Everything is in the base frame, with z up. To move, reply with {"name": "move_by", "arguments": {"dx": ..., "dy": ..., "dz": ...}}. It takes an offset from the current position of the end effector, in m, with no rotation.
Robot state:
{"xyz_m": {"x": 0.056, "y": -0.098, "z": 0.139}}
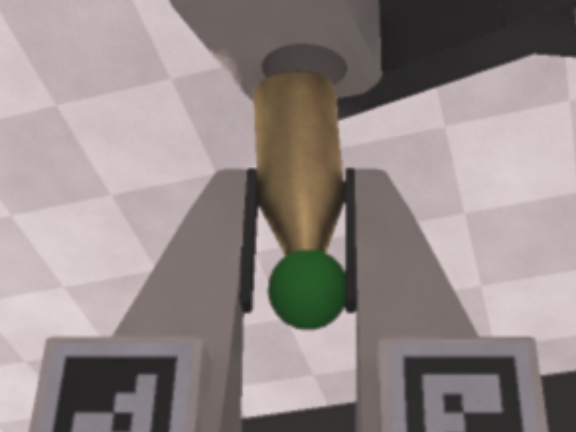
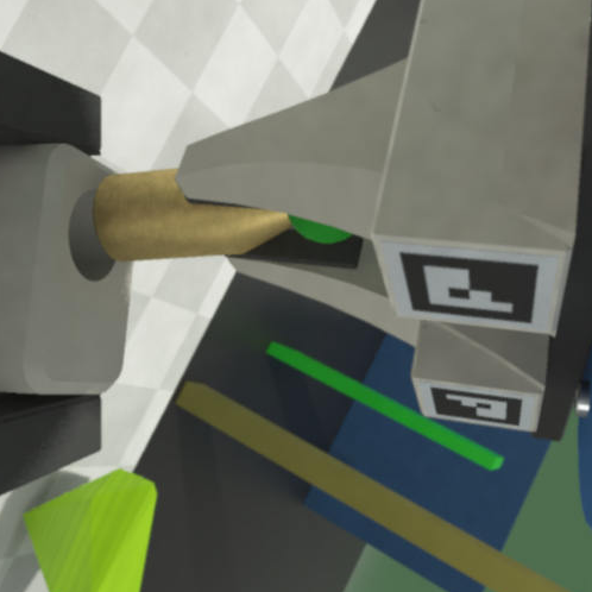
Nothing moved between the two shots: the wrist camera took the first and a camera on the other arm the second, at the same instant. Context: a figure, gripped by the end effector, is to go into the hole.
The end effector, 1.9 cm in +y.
{"name": "move_by", "arguments": {"dx": 0.000, "dy": 0.019, "dz": 0.000}}
